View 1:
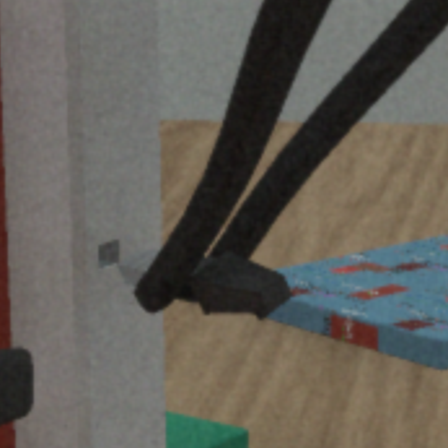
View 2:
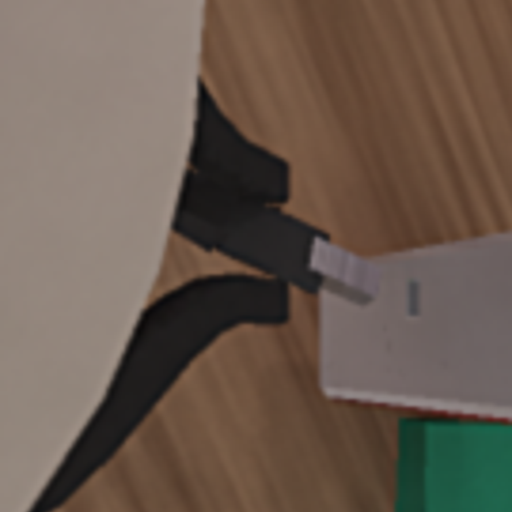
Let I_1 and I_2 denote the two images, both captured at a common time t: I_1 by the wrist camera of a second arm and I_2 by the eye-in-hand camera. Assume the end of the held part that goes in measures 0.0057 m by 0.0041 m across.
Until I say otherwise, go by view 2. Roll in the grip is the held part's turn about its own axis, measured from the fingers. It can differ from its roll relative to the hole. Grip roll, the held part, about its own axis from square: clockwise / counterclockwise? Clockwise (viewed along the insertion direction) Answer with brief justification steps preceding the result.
Across its tip, its midline runs from (370, 302) to (375, 273)
Square in the fingers, that would run from (367, 304) to (378, 271)
So it's rolled about 22° counterclockwise
=> Counterclockwise
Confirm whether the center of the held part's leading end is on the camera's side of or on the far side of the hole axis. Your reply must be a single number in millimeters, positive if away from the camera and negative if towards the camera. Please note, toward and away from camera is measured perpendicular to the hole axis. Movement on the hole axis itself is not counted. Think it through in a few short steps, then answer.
View 2: tip at (372, 287), hole at (412, 298)
View 1: tip at (132, 266), hole at (109, 254)
Let g be the gap along the axis, d the offset away from view 2's camera, and s the offset downward in view 2
s ≈ -1.5 mm
In view 2 it looks 6.3 mm out along the axis: 0.91 g + 0.42 d = 6.3
In view 1 it looks 1.5 mm across the axis (down is positive): 0.97 d - 0.22 s = 1.5
Solving: g = 6.4 mm, d = 1.2 mm
=> 1.2
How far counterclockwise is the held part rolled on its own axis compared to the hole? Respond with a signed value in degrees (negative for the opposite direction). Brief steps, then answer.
Across its tip, its midline runs from (370, 302) to (375, 273)
Matched to the hole, that would run from (367, 304) to (378, 271)
So it's rolled about 23° counterclockwise
=> 23
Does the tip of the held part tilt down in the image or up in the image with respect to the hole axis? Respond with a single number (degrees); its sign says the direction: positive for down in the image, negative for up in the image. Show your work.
Tip at (372, 287)
30 mm back along its center line: (202, 208)
If it were straight, that would be at (183, 283)
The difference has a component of 74.7 px up in the image
At about 6.78 px/mm, that's 74.7 / 6.78 = 11.0 mm
Its back end leans asin(11.0 / 30) = 22° that way, so its tip points down in the image
=> 22
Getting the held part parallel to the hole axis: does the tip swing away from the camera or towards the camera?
Towards
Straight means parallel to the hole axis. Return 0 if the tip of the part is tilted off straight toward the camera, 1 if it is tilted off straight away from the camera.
1
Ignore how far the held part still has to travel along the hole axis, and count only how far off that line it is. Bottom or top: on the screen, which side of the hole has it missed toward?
top
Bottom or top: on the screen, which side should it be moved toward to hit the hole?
bottom
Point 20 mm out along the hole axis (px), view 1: (200, 267)
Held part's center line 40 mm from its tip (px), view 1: (265, 291)
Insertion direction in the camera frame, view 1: [-0.86, -0.10, 0.51]
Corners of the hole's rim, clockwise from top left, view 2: (406, 280), (418, 278), (418, 316), (406, 316)
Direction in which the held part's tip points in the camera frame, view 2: [0.79, 0.36, 0.50]
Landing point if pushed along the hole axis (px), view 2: (409, 288)
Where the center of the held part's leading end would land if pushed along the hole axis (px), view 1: (104, 262)
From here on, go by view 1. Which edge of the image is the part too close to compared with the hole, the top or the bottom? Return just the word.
bottom
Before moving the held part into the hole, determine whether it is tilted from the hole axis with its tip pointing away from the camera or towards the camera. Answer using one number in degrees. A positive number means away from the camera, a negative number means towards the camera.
22
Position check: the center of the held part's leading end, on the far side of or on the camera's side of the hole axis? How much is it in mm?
Camera's side, 1.2 mm
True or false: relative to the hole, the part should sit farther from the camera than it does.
True
